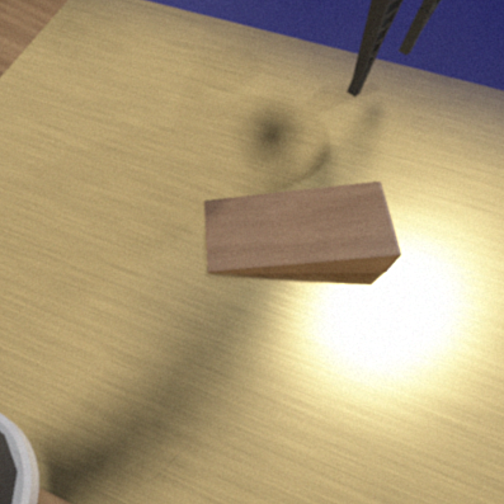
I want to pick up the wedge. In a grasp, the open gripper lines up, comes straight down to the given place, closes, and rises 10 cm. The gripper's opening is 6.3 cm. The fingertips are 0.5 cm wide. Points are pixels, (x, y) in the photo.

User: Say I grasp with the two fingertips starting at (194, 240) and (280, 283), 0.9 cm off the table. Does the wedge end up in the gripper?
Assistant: No.
